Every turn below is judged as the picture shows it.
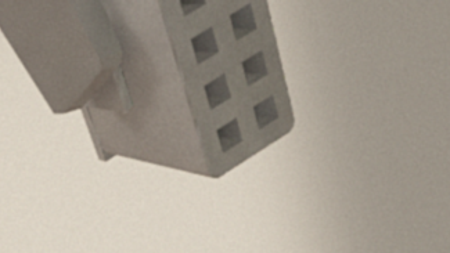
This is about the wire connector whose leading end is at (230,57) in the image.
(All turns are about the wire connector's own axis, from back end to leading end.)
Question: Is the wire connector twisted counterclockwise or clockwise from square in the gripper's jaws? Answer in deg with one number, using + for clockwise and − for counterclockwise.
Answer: -14

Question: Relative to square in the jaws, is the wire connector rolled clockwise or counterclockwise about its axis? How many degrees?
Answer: counterclockwise, 14 degrees
